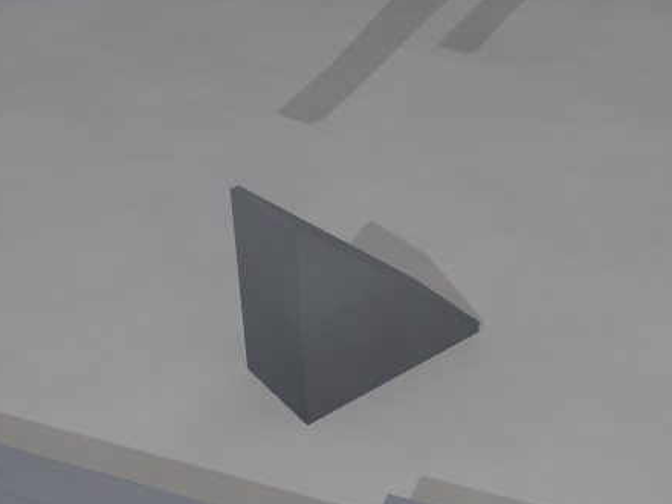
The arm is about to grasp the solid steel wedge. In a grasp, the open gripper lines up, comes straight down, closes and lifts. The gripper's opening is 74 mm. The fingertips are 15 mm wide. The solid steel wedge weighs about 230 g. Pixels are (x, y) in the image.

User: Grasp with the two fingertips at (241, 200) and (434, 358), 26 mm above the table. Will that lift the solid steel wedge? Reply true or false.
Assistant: true
